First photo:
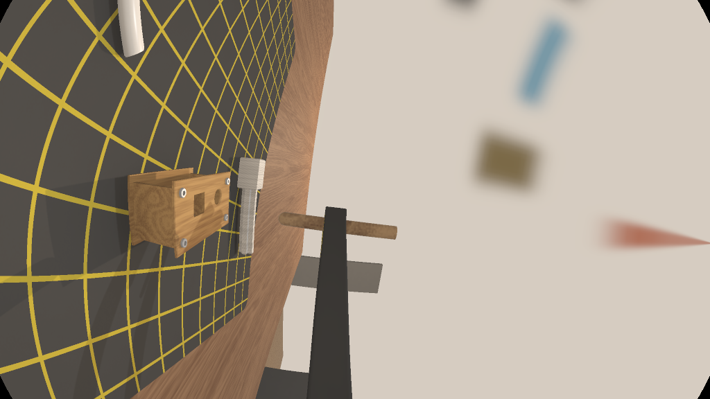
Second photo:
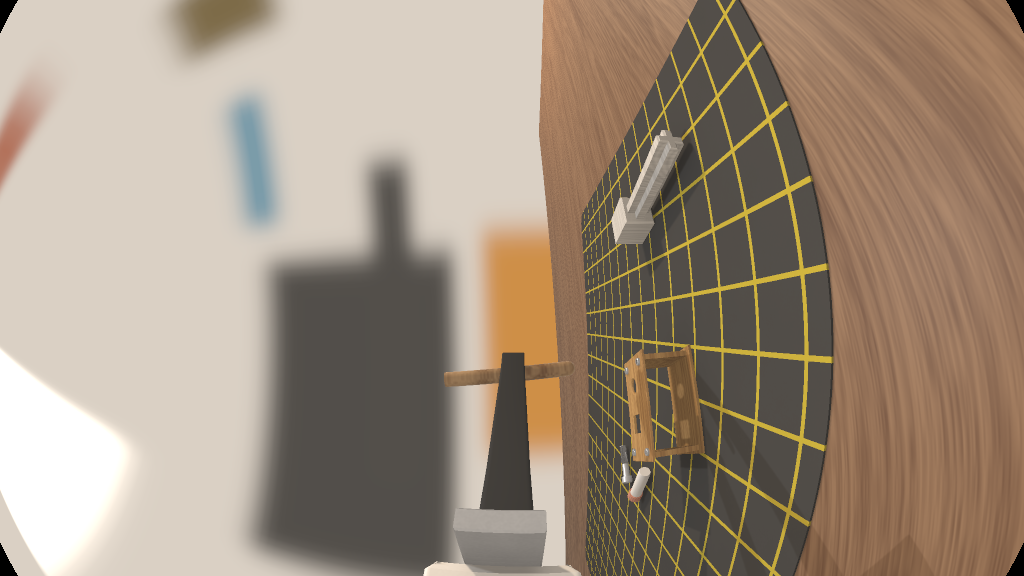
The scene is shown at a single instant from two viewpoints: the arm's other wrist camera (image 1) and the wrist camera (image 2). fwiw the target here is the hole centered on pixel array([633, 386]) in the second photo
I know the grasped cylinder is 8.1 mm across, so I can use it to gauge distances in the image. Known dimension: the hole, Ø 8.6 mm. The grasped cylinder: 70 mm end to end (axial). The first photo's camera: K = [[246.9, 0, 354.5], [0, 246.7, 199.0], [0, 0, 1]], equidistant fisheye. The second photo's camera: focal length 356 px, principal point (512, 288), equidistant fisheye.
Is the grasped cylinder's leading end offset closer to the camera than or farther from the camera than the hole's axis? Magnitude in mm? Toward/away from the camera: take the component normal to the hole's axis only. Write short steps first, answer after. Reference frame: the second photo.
The second photo: tip at (574, 367), hole at (633, 386)
The first photo: tip at (278, 217), hole at (218, 197)
Let g be the gap along the axis, d the offset away from the second photo's camera, and s the offset downward in the second photo
s ≈ -13.0 mm
In the second photo it looks 31.0 mm out along the axis: 0.95 g + 0.31 d + 0.01 s = 31.0
In the first photo it looks 7.4 mm across the axis (down is positive): -1.0 d + 0.03 s = 7.4
Solving: g = 35.3 mm, d = -7.8 mm
Final answer: closer, 7.8 mm
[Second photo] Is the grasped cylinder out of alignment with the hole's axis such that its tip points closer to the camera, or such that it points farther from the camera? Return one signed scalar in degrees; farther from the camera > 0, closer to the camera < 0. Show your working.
If it were straight, the grasped cylinder would be seen about 81° from end-on
It's seen about 81° from end-on
Its tail end leans 81 - 81 = 0°
Final answer: 0
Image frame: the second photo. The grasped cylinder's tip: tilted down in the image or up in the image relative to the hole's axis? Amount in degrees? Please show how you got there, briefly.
Tip at (574, 367)
50 mm back along its center line: (482, 377)
If it were straight, that would be at (482, 370)
The difference has a component of 6.1 px down in the image
At about 1.84 px/mm, that's 6.1 / 1.84 = 3.3 mm
Its tail end leans asin(3.3 / 50) = 4° that way, so its tip points up in the image
Final answer: up, 4°
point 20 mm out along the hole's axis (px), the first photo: (249, 201)
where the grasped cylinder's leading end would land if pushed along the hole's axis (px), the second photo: (636, 363)
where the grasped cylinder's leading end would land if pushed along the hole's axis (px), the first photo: (225, 210)
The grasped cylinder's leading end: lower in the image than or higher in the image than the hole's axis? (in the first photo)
lower
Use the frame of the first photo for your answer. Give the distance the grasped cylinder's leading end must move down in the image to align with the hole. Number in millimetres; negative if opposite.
-7.0
